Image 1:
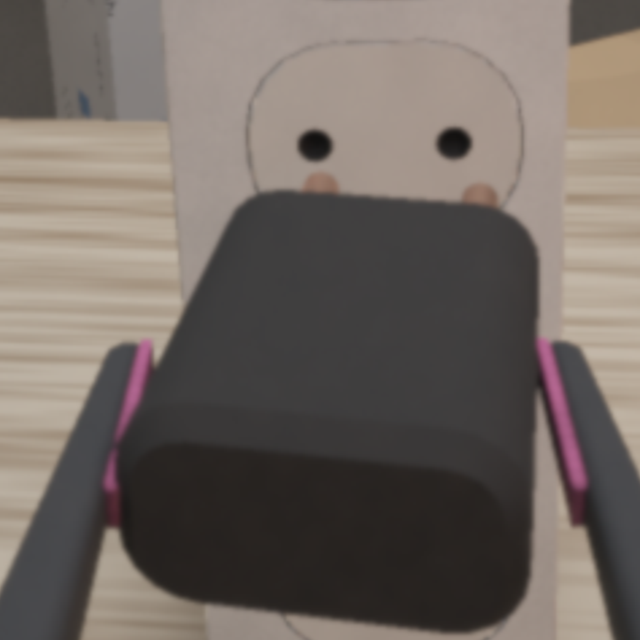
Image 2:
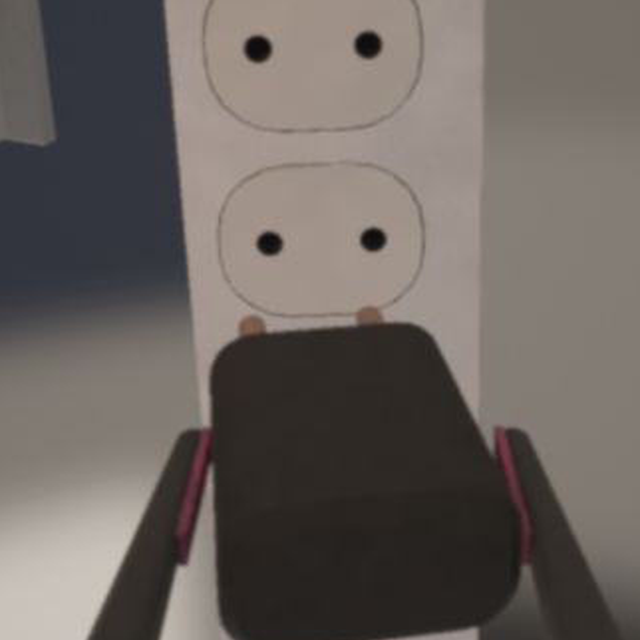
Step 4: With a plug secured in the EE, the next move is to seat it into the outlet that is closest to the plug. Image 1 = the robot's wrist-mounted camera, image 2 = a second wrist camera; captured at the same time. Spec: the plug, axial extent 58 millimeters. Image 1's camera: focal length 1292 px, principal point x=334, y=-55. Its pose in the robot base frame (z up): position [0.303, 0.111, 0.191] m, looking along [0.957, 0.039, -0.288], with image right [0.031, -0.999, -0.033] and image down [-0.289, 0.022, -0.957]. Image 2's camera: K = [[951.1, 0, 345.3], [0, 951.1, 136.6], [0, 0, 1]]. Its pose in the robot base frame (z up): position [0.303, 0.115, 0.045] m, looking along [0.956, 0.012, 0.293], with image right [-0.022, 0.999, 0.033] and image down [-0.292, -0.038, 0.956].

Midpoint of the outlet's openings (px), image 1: x=384, y=144
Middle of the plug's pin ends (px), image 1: x=400, y=191
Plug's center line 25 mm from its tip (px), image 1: x=372, y=305
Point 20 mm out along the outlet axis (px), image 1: x=385, y=216
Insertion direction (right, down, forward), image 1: [0.03, -0.29, 0.96]
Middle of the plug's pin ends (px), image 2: x=310, y=320
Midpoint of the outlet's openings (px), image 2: x=321, y=241
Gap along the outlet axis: 22.1 mm
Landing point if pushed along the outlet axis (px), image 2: x=312, y=263
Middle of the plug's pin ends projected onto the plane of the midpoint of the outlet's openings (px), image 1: x=397, y=115
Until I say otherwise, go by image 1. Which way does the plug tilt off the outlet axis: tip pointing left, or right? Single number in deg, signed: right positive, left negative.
8
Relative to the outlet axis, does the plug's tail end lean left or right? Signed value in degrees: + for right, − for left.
-8
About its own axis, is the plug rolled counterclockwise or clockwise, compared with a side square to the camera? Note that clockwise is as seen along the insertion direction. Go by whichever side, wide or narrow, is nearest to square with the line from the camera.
Counterclockwise
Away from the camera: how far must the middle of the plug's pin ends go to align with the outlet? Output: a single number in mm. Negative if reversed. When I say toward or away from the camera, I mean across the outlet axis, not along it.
4.3
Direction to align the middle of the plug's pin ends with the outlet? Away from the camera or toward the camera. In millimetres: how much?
Away, 4.3 mm
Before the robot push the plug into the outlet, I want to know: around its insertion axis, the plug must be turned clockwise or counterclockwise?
Counterclockwise
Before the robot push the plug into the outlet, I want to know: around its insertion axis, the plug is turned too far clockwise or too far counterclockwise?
Too far clockwise
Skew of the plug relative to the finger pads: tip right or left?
Right
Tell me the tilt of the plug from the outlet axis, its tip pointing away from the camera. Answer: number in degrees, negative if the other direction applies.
1
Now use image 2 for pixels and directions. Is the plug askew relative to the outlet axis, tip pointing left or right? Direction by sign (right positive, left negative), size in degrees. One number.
-8
